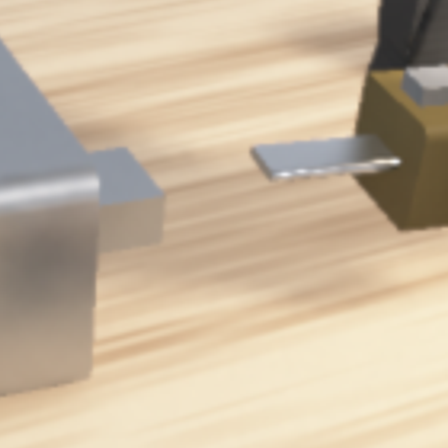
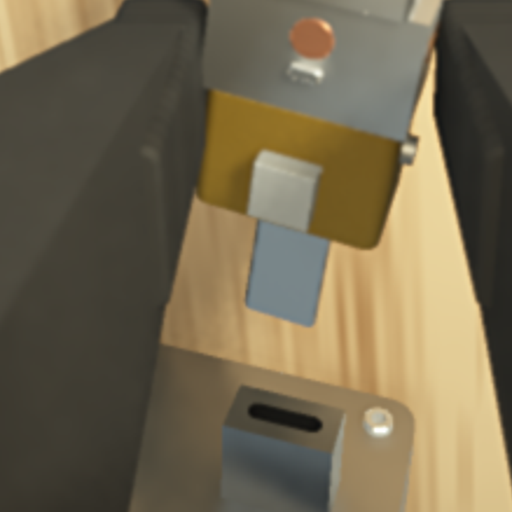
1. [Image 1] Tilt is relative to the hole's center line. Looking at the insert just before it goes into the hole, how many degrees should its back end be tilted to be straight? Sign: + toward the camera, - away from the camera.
-5°
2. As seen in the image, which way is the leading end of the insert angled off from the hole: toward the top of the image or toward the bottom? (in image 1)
top
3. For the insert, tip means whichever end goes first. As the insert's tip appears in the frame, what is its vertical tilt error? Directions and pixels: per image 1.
Tip tilted up
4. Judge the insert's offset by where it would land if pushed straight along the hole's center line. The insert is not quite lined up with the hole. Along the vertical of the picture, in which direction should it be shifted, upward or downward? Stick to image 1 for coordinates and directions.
Downward
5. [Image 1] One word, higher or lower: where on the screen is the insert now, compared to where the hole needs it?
higher
